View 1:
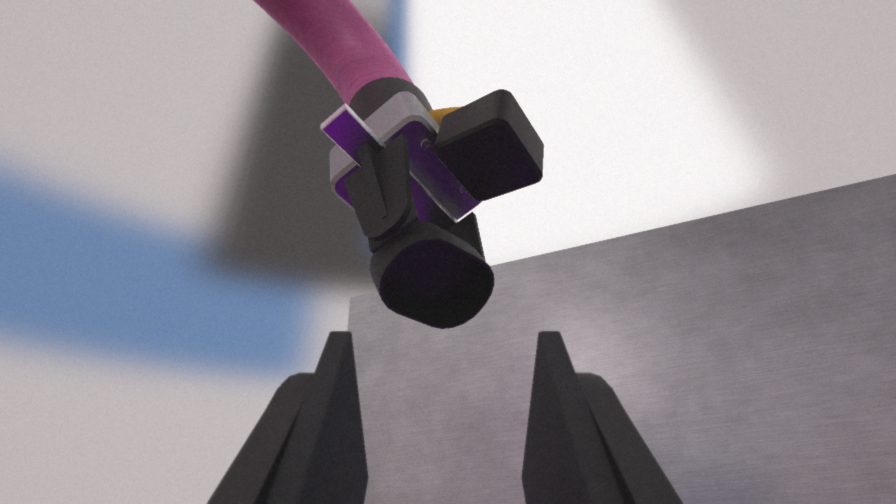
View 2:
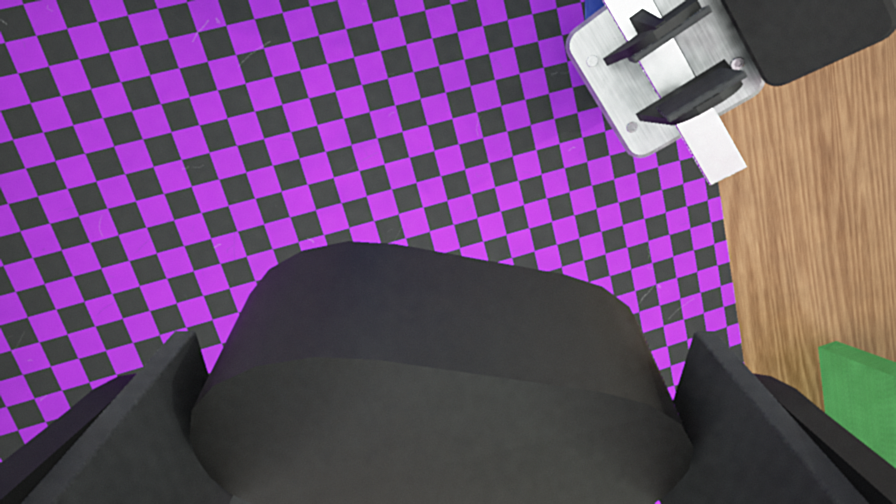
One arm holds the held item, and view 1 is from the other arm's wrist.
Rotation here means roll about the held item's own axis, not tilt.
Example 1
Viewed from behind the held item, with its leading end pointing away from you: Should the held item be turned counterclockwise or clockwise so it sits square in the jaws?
Counterclockwise
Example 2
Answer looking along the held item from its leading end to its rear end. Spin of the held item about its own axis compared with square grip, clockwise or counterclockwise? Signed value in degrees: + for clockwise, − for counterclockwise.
-13
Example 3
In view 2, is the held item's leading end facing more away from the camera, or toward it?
Away
